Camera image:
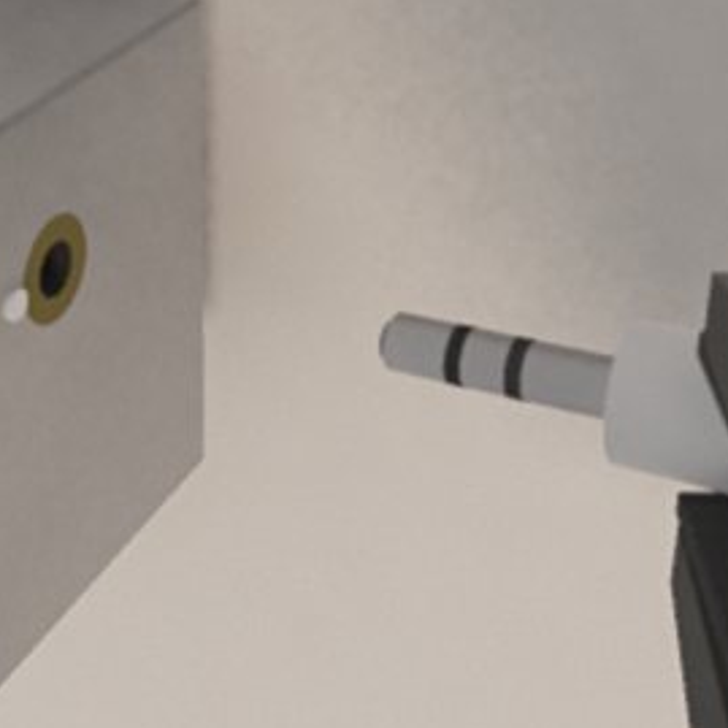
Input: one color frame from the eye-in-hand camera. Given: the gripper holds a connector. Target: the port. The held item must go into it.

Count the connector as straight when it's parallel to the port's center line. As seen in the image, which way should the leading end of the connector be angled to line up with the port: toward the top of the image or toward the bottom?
top
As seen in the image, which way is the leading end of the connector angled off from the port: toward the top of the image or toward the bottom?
bottom
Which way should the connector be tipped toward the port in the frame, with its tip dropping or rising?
rising
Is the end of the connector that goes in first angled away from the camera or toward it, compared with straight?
away
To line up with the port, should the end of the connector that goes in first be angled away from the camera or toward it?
toward
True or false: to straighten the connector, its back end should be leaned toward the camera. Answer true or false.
false
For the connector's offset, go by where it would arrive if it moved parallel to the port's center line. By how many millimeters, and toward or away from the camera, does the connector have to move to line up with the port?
1.4 mm toward the camera.
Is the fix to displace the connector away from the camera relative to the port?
No
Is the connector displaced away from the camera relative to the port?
Yes
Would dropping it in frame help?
Yes
